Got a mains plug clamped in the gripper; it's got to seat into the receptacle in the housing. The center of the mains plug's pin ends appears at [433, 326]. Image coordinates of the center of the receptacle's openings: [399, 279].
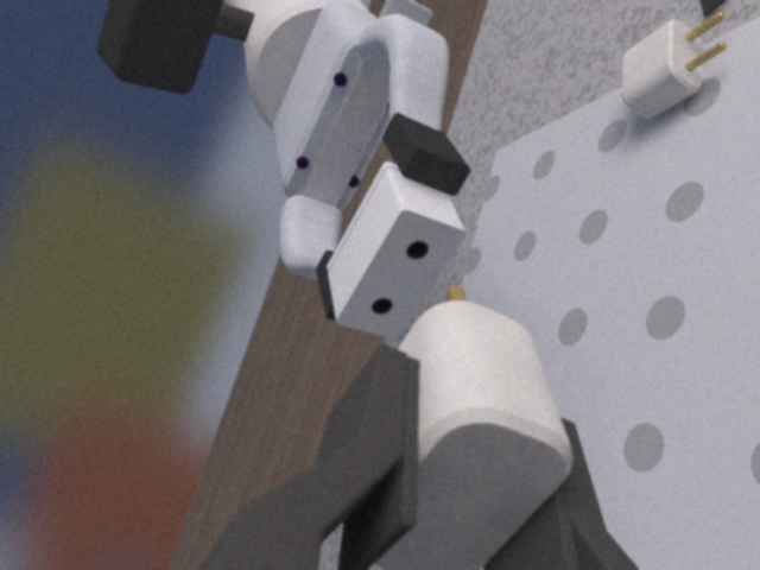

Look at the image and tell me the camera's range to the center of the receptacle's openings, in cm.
16.5 cm

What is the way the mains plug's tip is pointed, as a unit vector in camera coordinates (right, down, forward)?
[-0.01, -0.52, 0.86]

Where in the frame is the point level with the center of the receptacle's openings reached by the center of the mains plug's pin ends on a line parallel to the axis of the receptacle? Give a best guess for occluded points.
[410, 259]

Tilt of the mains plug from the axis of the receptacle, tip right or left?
Right

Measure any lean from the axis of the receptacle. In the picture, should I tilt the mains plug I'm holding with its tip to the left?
Yes

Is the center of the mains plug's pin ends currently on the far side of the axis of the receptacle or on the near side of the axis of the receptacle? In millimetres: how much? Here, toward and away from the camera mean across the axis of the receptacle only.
4.9 mm to the near side

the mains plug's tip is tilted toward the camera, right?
no

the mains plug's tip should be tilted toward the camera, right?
yes

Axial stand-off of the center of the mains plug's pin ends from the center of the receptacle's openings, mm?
24.8 mm

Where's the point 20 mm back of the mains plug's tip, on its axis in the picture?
[441, 385]

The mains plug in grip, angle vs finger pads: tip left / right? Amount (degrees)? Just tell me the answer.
0°

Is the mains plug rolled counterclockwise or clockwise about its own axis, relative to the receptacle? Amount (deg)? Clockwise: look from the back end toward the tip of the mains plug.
0°

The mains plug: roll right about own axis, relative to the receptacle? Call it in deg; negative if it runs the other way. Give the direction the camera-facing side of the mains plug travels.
0

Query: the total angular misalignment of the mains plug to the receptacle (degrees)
11
